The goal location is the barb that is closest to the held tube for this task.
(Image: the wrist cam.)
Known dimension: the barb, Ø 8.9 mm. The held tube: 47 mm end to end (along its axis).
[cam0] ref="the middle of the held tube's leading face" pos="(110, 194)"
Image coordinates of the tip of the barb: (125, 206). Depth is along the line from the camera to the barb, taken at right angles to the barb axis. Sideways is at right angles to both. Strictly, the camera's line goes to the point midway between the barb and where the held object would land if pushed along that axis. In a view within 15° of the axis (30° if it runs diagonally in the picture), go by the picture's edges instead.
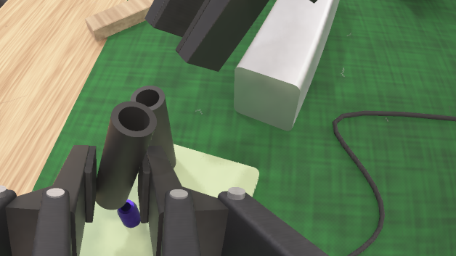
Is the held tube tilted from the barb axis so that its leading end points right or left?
Left
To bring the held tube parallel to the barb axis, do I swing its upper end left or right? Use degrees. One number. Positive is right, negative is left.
-20
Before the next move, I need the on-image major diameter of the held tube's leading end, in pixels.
34
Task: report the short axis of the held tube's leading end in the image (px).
29
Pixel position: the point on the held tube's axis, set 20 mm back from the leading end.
(118, 168)
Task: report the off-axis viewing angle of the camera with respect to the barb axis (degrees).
28
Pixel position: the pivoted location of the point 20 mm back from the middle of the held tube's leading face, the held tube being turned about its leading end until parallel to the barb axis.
(97, 169)
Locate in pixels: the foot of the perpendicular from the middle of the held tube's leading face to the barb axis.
(119, 193)
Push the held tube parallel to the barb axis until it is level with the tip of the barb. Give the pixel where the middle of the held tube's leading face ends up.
(117, 207)
